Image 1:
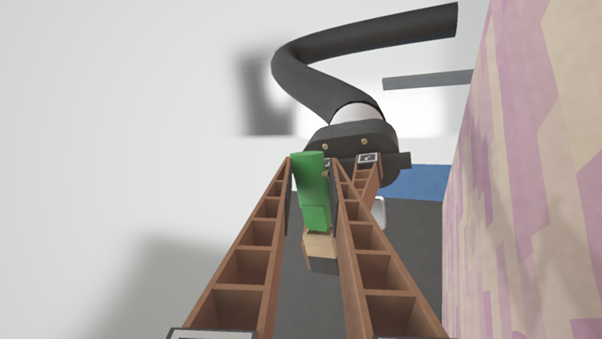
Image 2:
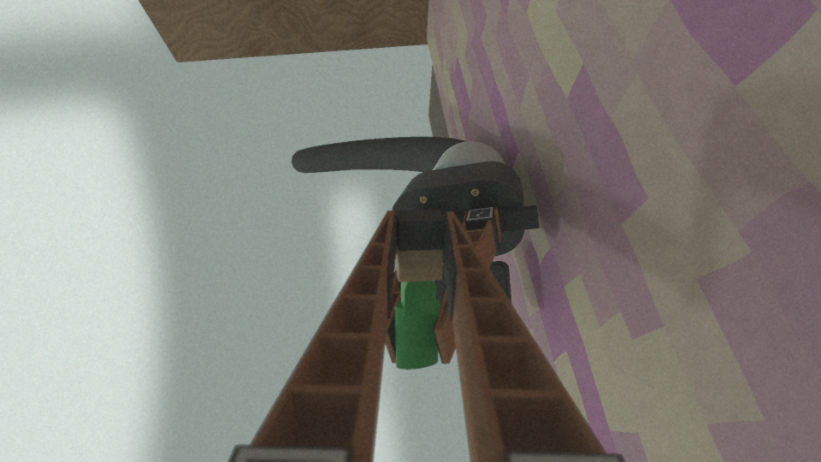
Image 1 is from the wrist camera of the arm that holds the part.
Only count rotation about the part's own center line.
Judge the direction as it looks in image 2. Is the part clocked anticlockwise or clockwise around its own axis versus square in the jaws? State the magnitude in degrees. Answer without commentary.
anticlockwise, 28 degrees
